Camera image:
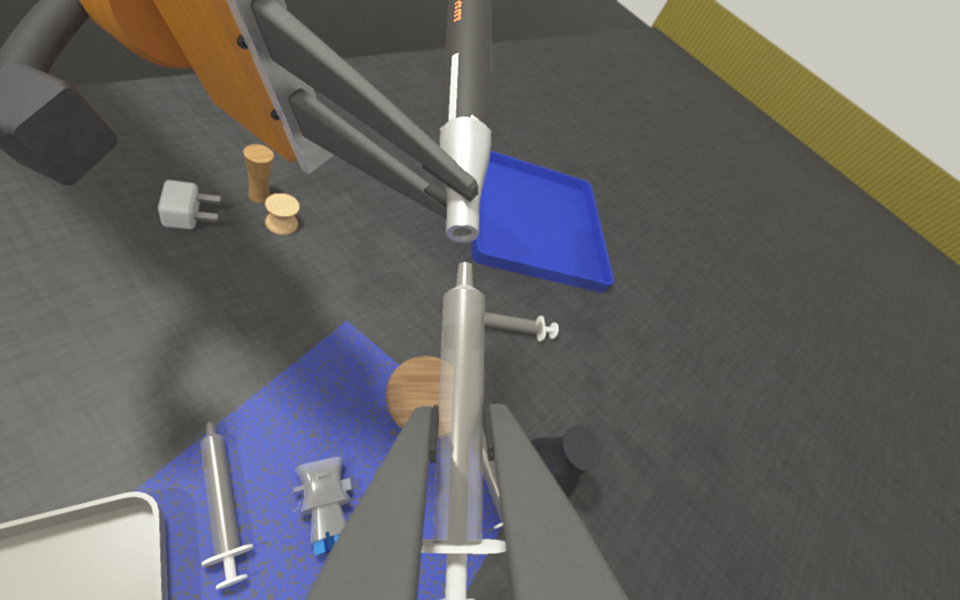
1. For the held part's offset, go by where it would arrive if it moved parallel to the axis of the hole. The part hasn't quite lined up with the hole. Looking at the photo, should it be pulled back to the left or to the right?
It should be pulled back to the left.
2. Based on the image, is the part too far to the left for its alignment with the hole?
No
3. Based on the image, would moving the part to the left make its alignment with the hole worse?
No
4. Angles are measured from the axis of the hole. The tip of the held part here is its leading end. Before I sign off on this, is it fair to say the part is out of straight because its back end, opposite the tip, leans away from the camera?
Yes
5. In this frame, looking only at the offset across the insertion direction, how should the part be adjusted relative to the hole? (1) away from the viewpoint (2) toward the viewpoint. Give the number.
2
